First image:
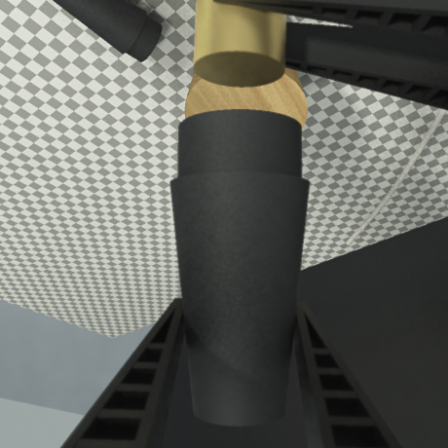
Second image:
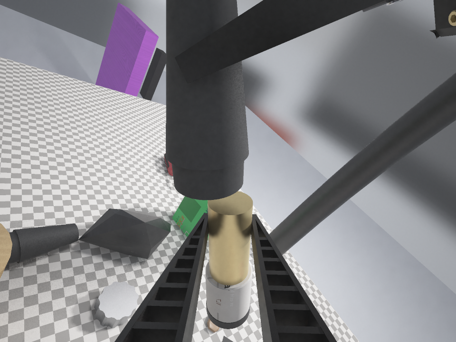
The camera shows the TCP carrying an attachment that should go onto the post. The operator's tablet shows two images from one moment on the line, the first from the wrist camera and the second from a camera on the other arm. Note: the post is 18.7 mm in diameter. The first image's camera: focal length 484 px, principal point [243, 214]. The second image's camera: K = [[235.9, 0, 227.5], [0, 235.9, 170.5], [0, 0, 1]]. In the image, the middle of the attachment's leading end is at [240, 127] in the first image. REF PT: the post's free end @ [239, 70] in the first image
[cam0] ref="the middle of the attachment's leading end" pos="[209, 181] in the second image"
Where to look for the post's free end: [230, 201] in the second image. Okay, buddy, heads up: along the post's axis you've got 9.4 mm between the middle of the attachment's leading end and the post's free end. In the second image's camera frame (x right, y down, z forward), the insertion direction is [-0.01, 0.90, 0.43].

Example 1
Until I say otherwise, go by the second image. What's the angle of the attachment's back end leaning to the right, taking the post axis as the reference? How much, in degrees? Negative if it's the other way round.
-1

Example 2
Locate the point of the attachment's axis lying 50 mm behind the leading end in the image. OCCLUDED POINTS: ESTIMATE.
[203, 34]

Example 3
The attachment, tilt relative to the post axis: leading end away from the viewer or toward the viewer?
Away

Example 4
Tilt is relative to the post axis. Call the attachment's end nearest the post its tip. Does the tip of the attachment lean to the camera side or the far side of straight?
It leans to the far side, by 2°.

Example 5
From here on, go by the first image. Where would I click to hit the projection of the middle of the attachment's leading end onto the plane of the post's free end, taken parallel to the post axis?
[241, 86]

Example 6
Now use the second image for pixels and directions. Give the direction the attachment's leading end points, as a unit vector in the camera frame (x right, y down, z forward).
[0.00, 0.89, 0.46]

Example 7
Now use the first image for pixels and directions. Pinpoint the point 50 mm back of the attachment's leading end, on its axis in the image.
[239, 360]

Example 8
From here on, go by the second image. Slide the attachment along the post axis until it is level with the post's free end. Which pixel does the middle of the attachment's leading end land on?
[209, 201]

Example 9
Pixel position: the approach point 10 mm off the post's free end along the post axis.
[230, 180]

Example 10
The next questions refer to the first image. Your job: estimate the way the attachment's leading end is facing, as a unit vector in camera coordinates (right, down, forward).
[0.00, -1.00, 0.09]

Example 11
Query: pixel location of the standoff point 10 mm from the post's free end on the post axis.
[237, 118]

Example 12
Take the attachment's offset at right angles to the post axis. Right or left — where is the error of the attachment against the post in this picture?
Right

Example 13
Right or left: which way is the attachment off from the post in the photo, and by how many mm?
Right, 0.6 mm

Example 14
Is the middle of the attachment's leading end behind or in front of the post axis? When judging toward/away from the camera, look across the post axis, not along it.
Behind

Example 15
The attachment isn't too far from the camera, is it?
Yes, it is.
